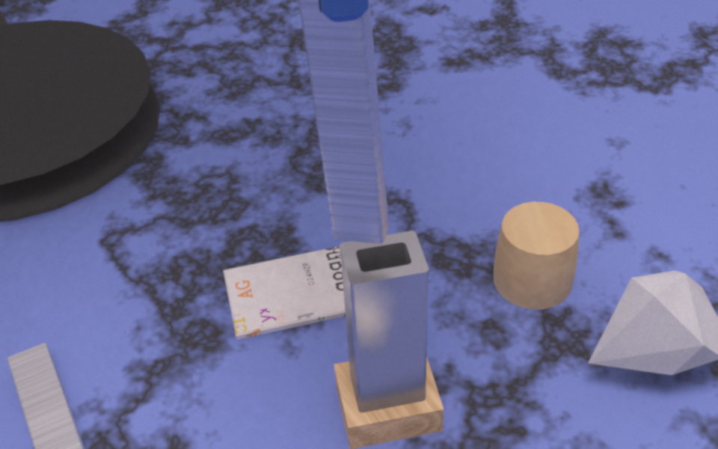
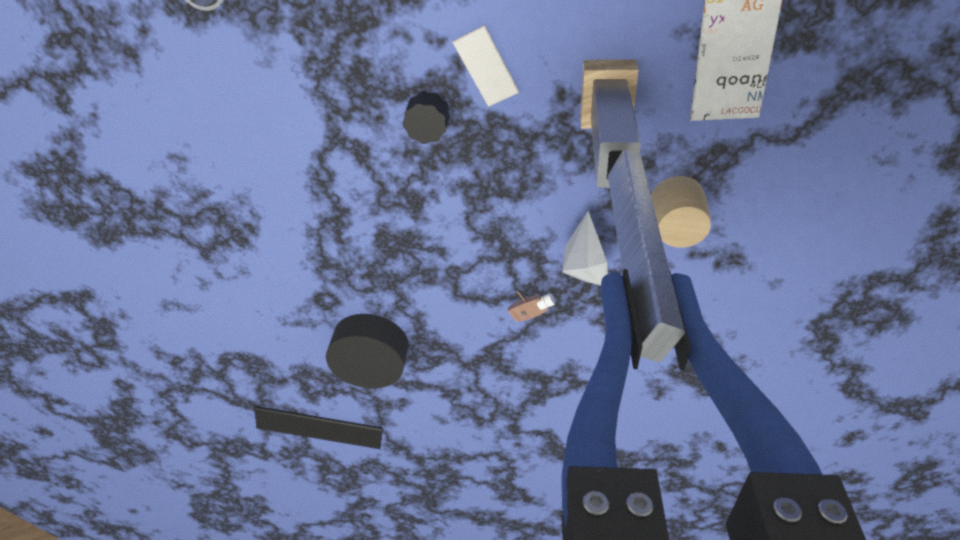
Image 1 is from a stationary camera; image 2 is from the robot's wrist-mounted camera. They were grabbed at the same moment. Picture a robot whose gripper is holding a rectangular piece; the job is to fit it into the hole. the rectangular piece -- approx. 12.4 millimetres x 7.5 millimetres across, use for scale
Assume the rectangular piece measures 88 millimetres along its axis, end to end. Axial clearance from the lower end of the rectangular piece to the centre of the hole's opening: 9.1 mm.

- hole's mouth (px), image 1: (383,256)
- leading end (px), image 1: (361,230)
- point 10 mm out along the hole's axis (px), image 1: (382,227)
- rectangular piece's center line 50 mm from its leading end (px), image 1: (340,51)
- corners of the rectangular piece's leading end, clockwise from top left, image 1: (339,217), (389,222), (383,244), (332,239)
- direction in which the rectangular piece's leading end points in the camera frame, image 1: [0.08, 0.72, 0.69]
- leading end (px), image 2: (624,167)
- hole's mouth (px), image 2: (618,165)
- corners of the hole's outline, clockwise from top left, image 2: (608,150), (630,150), (627,180), (606,180)
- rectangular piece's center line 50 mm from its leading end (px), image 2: (641,251)
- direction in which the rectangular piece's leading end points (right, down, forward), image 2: [0.08, -0.62, 0.78]
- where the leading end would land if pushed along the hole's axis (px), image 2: (622,153)
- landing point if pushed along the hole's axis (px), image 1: (362,257)
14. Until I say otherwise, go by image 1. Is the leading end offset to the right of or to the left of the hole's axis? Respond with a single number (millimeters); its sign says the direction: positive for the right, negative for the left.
-5.1
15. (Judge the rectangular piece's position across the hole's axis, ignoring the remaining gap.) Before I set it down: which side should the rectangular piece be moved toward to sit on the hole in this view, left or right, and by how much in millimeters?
Right, 5.1 millimeters
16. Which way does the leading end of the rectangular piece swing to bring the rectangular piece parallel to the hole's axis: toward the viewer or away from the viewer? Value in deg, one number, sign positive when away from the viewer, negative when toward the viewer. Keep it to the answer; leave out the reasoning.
0
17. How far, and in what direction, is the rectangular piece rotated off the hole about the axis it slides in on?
24 degrees clockwise
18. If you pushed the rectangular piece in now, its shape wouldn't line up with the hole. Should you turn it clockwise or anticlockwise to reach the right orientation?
Turn it anticlockwise.
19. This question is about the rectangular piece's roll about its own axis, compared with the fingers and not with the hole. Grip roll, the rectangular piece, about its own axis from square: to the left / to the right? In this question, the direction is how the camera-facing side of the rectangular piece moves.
left
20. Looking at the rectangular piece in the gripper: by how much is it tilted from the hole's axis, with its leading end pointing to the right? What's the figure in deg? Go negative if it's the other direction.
+3
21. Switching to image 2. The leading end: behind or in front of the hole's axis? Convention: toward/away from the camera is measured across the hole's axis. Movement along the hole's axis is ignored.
in front
